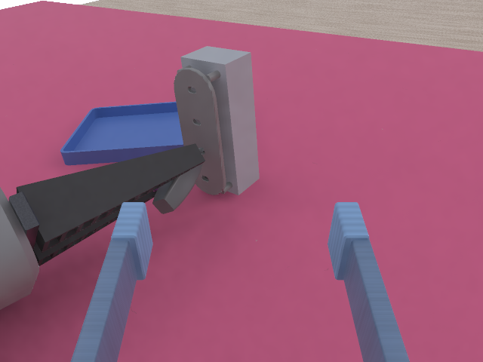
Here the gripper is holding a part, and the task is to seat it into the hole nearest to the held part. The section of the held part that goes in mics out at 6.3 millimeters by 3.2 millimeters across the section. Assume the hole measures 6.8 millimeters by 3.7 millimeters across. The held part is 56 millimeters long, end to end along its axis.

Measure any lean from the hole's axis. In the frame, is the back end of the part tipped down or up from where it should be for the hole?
down
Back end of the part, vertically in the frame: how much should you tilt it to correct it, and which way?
17°, up
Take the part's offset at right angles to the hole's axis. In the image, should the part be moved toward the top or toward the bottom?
Bottom
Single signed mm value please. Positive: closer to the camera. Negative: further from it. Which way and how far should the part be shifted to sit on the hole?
-3
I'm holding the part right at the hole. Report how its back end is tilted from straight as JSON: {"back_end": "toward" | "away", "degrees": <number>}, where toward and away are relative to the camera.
{"back_end": "toward", "degrees": 10}
